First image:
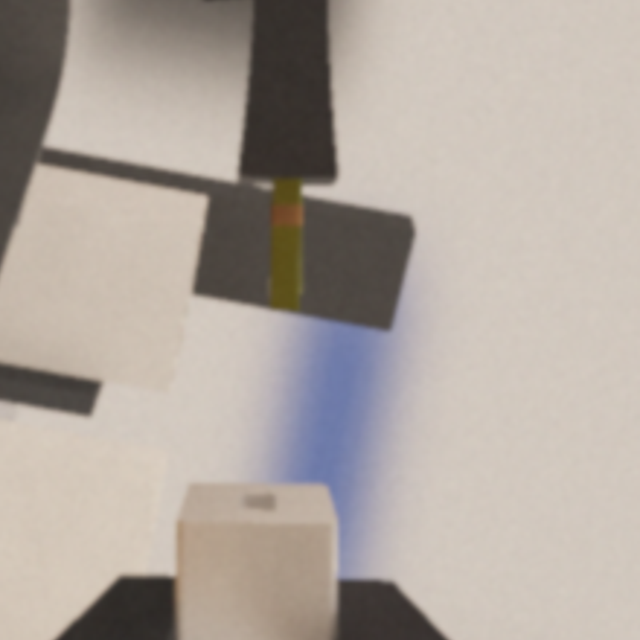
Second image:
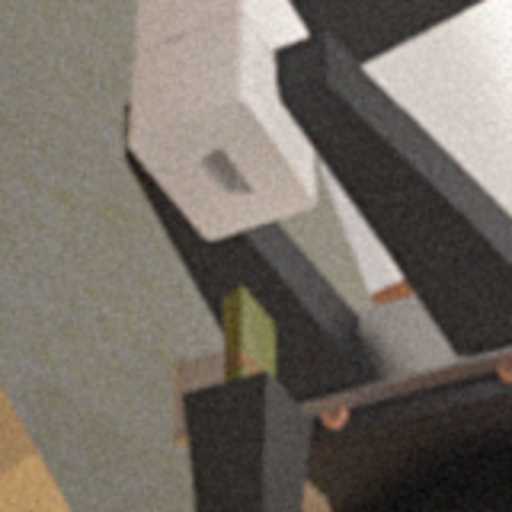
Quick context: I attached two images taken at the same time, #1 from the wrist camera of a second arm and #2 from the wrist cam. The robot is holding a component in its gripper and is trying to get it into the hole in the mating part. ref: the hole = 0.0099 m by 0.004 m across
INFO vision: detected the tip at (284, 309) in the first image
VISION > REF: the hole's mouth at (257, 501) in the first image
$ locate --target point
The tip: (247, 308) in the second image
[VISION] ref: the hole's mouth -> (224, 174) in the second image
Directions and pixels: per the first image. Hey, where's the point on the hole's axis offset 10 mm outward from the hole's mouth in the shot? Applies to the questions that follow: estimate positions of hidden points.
(258, 415)
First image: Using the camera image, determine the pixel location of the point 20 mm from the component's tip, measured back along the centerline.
(287, 131)
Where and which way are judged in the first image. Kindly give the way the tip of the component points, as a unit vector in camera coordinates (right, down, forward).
[-0.02, 1.00, 0.07]
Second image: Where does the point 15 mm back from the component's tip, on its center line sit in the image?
(247, 411)
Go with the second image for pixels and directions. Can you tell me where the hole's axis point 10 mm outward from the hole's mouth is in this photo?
(223, 232)
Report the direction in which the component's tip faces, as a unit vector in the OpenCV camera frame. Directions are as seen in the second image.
[0.00, -0.81, 0.58]
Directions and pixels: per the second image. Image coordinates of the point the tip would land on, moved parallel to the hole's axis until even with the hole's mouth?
(246, 174)
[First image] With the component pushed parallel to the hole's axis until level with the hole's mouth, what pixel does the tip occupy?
(280, 504)
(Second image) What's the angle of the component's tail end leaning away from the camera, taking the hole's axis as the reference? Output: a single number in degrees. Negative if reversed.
0
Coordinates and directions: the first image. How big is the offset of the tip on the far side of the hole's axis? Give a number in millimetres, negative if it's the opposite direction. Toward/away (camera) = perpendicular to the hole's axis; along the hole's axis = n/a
-1
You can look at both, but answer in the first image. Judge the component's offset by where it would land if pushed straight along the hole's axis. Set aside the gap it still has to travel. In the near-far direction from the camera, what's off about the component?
It's too near the camera.
